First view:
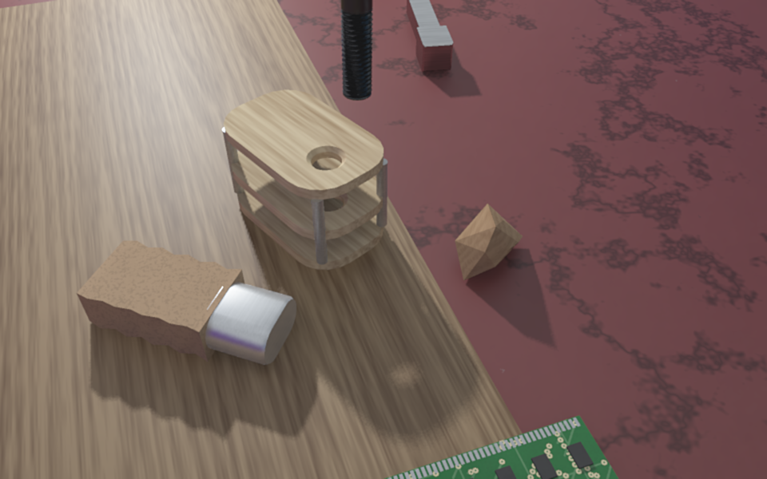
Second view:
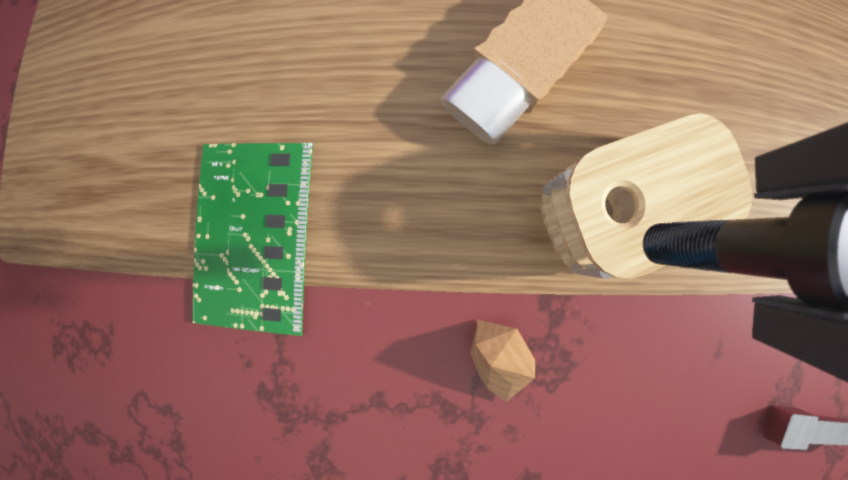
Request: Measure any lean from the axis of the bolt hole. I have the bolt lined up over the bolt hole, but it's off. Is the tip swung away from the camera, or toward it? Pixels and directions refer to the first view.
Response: Toward the camera.

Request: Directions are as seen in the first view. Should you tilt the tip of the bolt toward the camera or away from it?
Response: away

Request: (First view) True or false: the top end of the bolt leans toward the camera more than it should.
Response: False

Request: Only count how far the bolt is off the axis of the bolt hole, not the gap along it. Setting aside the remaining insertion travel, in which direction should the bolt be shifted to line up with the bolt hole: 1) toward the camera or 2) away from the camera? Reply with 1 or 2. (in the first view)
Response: 1

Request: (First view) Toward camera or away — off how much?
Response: 3 mm away from the camera.

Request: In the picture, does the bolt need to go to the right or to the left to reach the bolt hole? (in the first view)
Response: It needs to go to the left.
